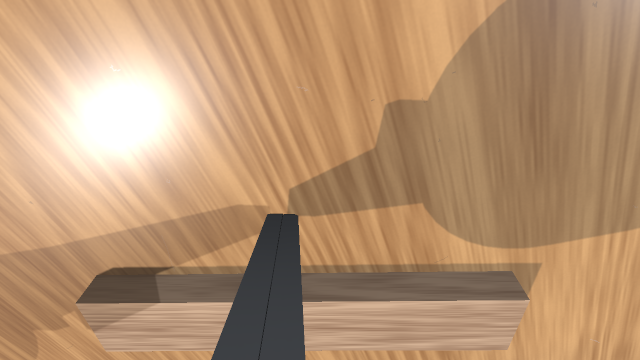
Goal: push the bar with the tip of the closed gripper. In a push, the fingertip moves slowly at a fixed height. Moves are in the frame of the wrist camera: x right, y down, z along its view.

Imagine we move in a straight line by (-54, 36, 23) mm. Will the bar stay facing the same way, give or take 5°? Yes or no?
No

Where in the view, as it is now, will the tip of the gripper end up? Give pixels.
(148, 309)

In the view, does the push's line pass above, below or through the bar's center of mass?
Above it
